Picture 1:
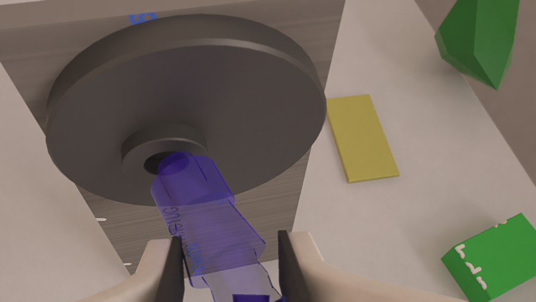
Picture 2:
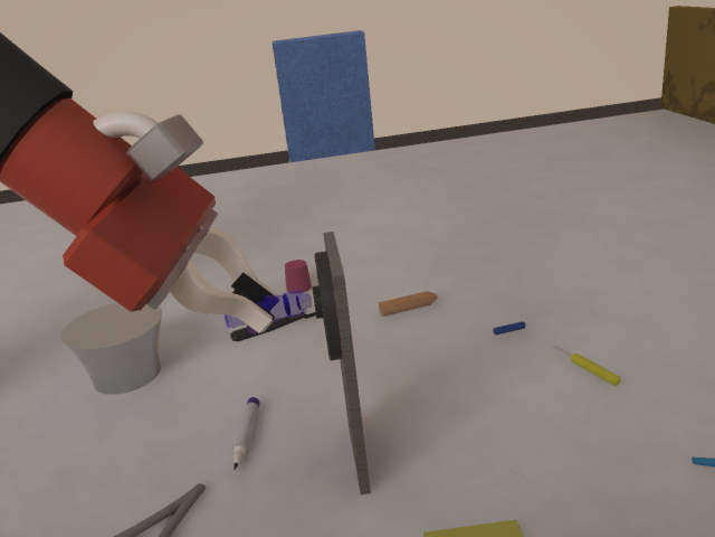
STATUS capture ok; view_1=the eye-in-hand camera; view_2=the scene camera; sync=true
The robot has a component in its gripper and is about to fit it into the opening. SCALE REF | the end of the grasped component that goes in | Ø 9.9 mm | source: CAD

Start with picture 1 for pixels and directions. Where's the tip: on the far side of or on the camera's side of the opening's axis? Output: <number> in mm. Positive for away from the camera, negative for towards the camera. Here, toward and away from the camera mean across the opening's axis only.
-4
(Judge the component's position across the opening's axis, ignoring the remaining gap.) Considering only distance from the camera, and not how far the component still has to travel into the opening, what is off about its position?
It is too close to the camera
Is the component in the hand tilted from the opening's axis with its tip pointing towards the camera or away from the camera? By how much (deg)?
4° away
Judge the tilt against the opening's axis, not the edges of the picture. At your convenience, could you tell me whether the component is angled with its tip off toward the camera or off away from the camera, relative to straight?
Away
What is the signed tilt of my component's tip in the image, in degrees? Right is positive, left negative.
-16°
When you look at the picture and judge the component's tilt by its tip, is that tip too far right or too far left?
The tip is too far left.
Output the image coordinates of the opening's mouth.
(166, 163)
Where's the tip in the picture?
(175, 163)
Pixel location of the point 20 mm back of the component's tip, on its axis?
(209, 226)
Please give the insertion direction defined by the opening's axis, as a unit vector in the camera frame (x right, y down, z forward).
[-0.22, -0.83, 0.52]
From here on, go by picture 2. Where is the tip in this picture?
(310, 300)
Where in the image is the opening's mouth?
(314, 302)
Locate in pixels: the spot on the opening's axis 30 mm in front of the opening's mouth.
(270, 309)
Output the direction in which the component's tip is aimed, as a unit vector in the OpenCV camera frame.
[0.92, -0.20, 0.34]
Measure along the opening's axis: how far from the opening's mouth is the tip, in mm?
2 mm
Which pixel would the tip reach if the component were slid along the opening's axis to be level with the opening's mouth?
(313, 299)
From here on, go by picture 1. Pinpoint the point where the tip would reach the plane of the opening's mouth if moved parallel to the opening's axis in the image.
(173, 155)
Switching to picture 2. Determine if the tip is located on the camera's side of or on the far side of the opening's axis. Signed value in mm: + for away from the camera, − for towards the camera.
-4
